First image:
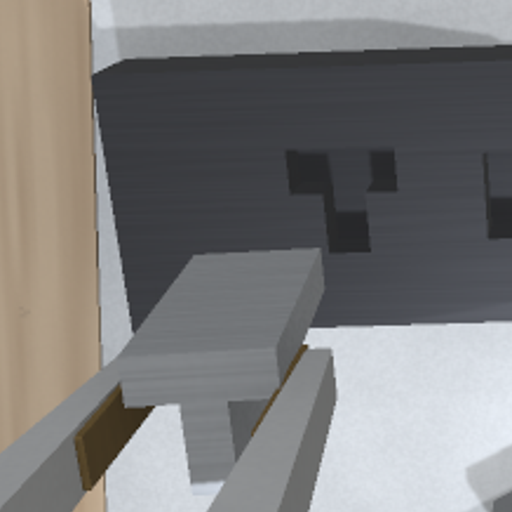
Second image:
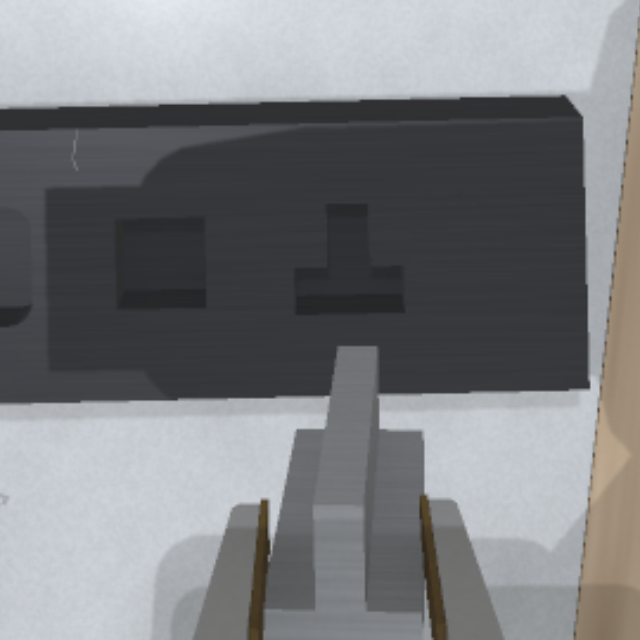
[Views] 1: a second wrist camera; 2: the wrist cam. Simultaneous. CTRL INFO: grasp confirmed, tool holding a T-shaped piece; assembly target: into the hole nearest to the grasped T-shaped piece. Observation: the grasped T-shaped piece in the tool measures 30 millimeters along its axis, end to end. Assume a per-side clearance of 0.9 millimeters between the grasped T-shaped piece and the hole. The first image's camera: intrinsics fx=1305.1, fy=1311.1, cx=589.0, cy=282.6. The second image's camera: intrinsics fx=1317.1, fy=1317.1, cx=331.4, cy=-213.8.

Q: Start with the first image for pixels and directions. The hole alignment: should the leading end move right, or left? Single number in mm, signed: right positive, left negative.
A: 0.4

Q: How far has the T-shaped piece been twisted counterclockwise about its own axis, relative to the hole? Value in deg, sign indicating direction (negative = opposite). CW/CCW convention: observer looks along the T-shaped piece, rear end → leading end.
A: 0

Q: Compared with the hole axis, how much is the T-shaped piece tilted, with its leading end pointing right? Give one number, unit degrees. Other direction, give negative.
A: -4

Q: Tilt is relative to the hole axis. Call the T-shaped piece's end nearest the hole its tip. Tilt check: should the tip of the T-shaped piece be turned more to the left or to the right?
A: right
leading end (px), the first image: (264, 310)
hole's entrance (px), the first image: (344, 201)
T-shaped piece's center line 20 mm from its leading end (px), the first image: (229, 380)
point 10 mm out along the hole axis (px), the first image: (331, 221)
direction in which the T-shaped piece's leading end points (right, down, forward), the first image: [-0.07, -0.31, 0.95]
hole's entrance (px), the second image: (348, 258)
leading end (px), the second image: (359, 409)
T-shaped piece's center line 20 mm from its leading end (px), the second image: (347, 516)
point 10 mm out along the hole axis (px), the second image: (349, 285)
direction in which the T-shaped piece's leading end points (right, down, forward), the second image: [0.07, -0.01, 1.00]
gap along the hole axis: 44.9 mm
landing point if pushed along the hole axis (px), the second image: (351, 260)
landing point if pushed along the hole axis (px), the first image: (341, 199)

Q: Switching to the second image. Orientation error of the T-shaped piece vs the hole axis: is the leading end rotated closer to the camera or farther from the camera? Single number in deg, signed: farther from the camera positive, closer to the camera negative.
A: -1

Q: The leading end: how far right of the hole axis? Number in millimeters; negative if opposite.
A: 0.4
